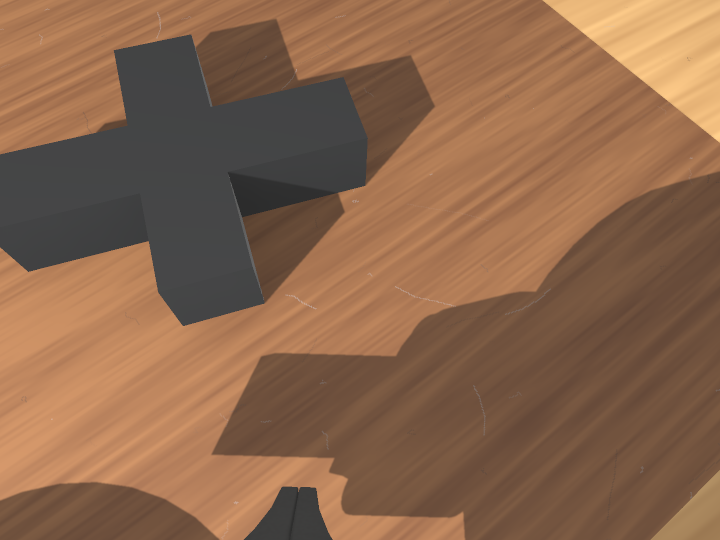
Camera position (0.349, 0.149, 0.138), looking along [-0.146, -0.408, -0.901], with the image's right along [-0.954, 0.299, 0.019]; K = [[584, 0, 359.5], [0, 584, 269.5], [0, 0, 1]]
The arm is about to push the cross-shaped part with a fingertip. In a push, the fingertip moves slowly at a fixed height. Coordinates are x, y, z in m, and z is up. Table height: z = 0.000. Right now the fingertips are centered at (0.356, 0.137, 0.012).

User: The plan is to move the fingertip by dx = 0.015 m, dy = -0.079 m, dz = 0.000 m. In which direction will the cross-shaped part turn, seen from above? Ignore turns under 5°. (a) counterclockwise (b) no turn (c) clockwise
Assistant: c

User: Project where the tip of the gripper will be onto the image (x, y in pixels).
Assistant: (159, 202)
